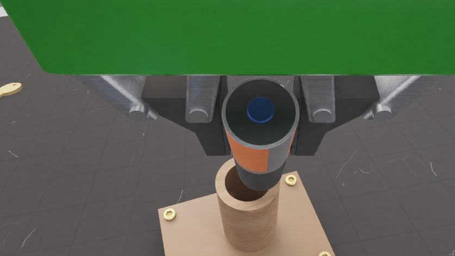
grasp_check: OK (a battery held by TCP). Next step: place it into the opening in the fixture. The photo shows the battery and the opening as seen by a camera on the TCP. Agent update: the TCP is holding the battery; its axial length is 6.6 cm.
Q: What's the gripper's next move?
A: Swing the battery's rear end 21° to the far side, pivoting on its tip. Move the battery 5.3 mm left and 3.7 mm to the near side. Then slide it straight in.

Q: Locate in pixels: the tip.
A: [260, 168]

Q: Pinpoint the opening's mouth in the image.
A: [247, 181]

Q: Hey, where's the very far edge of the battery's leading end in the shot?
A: [259, 146]

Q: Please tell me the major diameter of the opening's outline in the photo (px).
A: 46

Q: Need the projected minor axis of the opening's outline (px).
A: 39

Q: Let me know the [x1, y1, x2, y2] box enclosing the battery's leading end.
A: [237, 147, 282, 191]

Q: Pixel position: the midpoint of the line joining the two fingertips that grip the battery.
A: [260, 142]

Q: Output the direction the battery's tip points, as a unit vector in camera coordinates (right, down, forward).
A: [0.00, 0.30, 0.95]

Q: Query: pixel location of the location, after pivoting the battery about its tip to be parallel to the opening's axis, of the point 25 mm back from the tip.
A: [260, 129]

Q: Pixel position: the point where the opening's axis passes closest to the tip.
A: [247, 176]

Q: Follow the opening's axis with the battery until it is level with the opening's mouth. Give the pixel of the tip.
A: [260, 172]
